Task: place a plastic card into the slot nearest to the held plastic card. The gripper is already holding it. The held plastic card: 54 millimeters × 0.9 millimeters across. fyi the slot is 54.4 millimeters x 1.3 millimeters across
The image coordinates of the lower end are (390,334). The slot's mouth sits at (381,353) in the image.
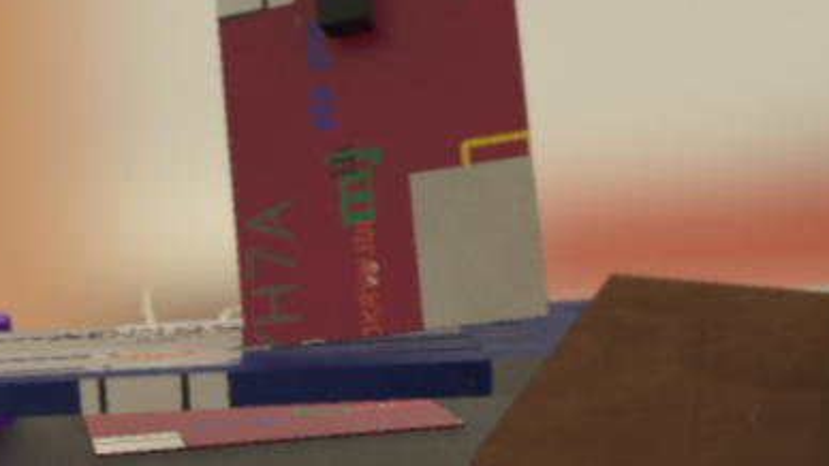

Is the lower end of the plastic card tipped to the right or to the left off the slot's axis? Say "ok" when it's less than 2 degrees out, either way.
Right
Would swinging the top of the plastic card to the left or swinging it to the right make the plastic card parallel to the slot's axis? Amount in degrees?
Right, 3 degrees
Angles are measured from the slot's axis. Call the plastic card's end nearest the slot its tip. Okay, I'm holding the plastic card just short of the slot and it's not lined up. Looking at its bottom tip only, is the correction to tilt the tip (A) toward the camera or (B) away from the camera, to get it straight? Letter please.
B
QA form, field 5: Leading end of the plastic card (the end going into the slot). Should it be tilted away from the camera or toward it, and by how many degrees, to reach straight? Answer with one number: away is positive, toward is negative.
17°
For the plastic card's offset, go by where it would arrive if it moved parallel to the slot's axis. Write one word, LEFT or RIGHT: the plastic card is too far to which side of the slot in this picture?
RIGHT
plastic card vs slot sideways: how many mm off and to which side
2 mm, right
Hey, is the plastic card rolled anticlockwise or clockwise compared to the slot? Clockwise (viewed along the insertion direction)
Clockwise
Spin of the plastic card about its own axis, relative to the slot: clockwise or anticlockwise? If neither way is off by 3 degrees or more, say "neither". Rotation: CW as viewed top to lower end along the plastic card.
Clockwise
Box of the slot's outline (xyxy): [235, 344, 535, 361]
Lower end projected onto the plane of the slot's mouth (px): (391,350)
